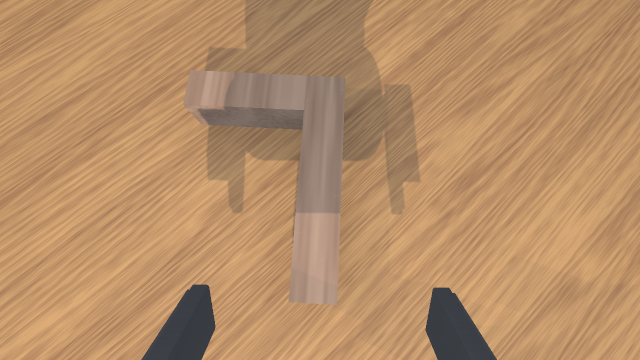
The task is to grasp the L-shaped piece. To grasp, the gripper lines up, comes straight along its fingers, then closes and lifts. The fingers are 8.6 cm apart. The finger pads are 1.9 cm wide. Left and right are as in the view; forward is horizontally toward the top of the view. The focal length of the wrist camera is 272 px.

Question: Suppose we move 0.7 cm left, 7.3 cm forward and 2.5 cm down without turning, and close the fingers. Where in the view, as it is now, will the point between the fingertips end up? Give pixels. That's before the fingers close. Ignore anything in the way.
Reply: (308, 157)

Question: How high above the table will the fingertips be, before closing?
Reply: 1.8 cm

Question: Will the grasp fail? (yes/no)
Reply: no

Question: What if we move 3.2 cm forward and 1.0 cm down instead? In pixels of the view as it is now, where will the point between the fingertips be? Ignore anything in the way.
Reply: (320, 228)

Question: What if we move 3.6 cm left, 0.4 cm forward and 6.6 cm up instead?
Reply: (106, 357)
